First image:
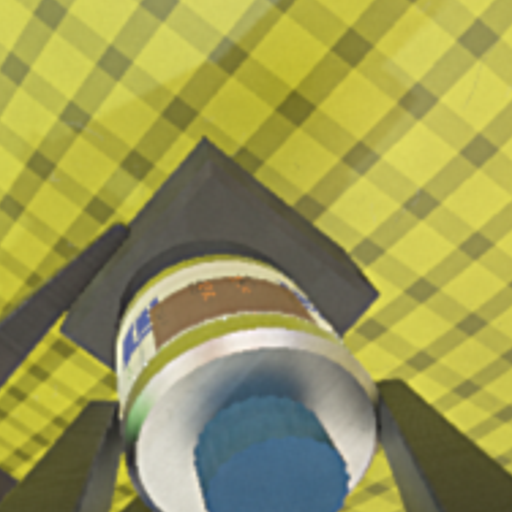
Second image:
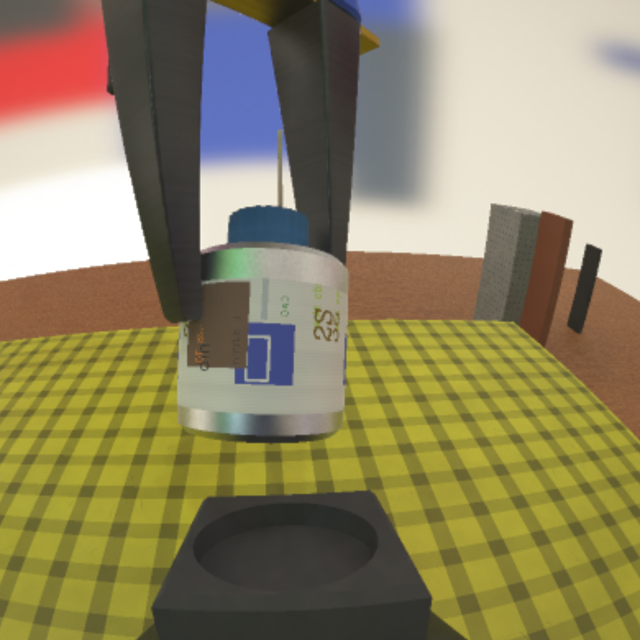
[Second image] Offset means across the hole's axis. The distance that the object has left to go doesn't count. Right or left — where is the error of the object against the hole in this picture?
Left
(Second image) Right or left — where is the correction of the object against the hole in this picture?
Right
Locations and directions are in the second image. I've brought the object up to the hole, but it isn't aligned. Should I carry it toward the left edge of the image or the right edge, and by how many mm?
The right edge, 4.9 mm
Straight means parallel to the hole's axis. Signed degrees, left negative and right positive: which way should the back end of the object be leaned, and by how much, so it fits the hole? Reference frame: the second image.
-5°
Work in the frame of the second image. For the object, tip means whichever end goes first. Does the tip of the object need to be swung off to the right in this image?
Yes.
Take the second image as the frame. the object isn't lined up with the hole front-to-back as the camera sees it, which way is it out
back, away from the camera
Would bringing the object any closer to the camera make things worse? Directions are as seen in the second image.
No
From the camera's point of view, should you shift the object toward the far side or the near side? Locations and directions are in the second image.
The near side
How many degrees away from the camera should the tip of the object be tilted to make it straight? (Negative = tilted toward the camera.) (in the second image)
4°
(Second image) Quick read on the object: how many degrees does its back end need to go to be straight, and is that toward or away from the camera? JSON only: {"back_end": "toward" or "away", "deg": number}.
{"back_end": "toward", "deg": 4}
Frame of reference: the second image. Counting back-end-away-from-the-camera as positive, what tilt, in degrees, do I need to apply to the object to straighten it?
-4 degrees
